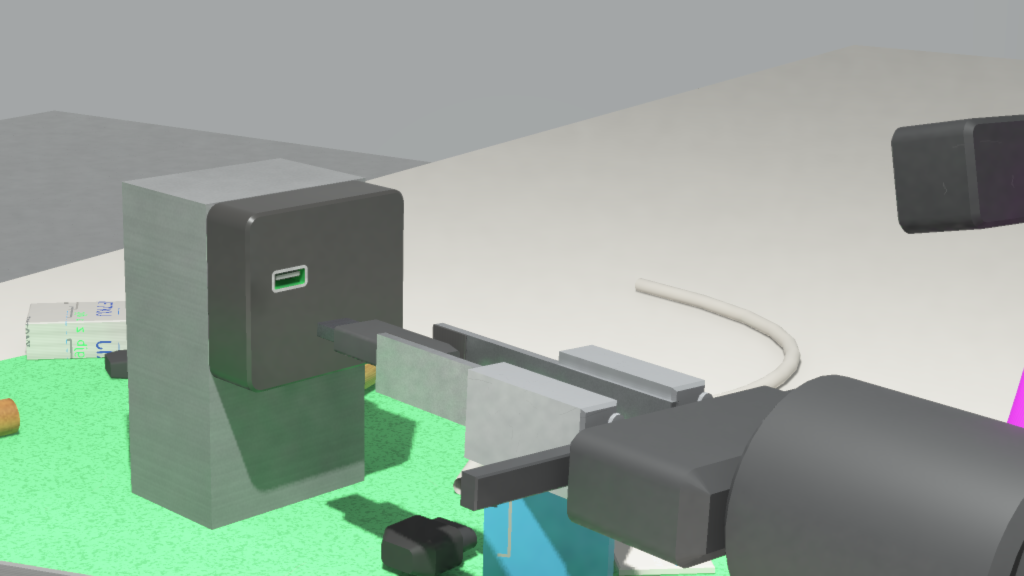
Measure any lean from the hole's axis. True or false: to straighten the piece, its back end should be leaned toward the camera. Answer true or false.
false

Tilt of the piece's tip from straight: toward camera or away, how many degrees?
Away, 3°

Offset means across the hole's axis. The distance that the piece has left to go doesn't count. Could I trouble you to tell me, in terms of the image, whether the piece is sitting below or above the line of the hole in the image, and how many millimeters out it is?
Below, 10.7 mm

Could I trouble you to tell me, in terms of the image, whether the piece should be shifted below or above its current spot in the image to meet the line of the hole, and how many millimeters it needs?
Above, 10.7 mm

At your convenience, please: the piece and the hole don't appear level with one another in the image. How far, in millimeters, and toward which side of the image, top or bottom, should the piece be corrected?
Toward the top, 10.7 mm

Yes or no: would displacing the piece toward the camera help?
Yes
